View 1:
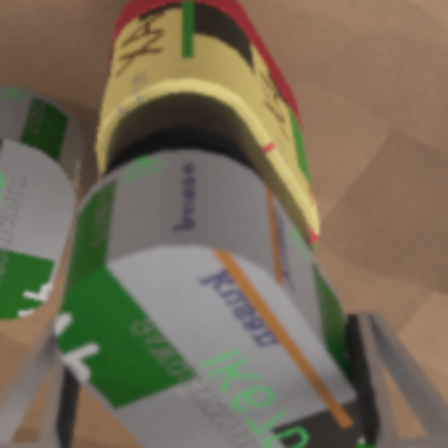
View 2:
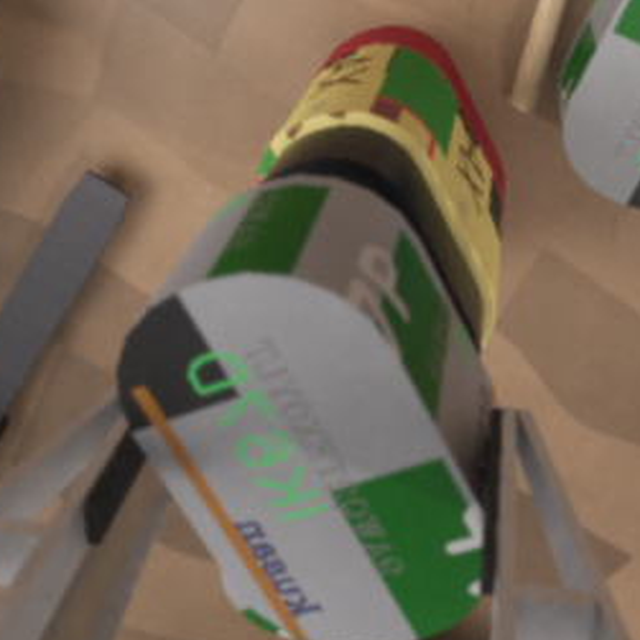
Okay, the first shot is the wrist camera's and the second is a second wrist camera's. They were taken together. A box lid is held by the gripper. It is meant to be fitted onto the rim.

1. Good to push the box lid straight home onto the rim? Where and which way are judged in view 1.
Yes. It's lined up and straight, so push it straight on.
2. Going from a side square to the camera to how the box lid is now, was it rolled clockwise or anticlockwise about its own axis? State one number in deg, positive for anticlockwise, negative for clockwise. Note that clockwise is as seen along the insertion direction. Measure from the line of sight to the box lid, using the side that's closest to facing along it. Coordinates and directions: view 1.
28
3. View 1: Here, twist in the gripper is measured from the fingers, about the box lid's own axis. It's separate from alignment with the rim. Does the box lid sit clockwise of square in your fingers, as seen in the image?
No
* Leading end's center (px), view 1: [214, 281]
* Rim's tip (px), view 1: [212, 236]
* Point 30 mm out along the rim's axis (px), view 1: [217, 385]
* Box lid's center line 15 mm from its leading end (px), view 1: [216, 357]
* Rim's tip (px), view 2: [363, 295]
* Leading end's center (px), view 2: [348, 346]
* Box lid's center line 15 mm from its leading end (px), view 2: [319, 440]
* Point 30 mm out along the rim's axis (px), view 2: [307, 476]
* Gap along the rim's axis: 10.3 mm
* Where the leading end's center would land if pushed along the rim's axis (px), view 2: [363, 295]
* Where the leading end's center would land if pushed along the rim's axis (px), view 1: [212, 236]
